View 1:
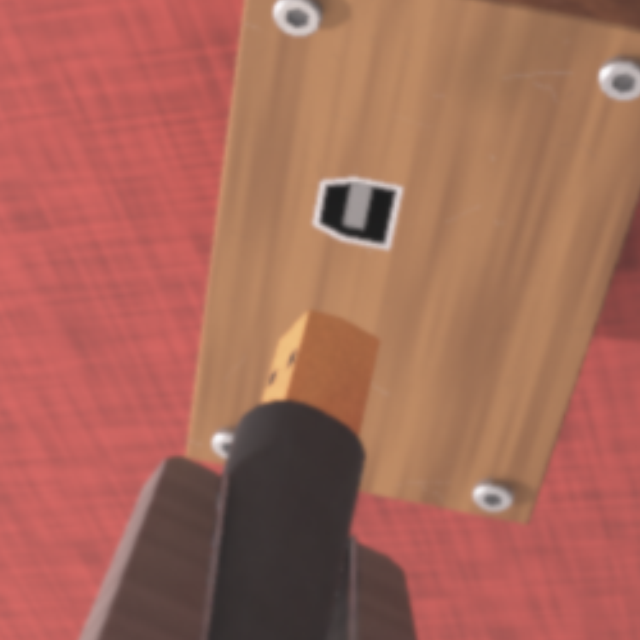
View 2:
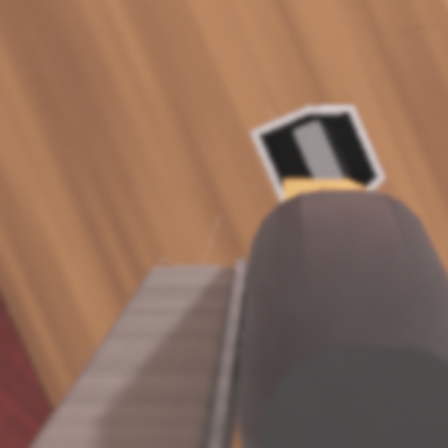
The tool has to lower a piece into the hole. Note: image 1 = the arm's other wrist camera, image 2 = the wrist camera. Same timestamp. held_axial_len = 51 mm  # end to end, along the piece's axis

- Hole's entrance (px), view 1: [356, 210]
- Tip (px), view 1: [327, 341]
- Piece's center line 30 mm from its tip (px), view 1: [256, 618]
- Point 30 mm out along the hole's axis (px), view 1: [312, 433]
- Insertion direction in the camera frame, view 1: [0.11, -0.57, 0.81]
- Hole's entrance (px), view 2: [321, 162]
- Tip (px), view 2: [335, 236]
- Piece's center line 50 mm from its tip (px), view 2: [372, 436]
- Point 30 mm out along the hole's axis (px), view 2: [316, 232]
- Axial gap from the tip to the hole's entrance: 20.9 mm
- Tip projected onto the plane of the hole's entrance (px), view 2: [336, 187]
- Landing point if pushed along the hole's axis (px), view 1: [356, 194]
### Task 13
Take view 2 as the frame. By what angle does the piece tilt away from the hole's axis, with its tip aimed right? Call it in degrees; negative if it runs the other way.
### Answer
-2
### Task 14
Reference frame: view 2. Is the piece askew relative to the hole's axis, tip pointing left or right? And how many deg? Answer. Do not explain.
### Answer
Left, 2°
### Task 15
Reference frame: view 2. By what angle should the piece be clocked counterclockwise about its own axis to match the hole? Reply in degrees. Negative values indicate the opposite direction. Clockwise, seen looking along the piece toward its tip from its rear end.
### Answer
+24
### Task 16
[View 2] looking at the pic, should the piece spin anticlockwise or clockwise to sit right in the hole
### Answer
anticlockwise
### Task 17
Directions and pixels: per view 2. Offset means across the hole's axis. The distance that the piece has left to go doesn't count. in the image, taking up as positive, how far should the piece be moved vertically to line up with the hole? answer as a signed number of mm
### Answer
+2.0 mm
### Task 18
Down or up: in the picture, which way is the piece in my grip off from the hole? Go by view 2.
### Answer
down
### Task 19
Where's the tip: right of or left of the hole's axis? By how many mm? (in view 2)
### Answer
Right, 1.2 mm
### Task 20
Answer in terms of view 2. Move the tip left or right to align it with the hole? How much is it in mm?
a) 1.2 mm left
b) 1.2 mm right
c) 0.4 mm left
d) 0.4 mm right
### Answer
a
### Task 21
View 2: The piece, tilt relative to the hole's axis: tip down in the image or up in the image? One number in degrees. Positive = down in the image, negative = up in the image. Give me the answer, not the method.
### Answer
+1
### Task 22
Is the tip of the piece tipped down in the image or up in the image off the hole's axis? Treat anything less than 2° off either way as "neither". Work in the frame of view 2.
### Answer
neither
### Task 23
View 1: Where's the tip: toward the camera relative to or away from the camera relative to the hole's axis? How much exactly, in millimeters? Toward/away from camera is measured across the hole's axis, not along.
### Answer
Toward, 2.3 mm
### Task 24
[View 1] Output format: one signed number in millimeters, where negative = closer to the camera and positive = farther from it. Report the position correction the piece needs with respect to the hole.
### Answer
2.3
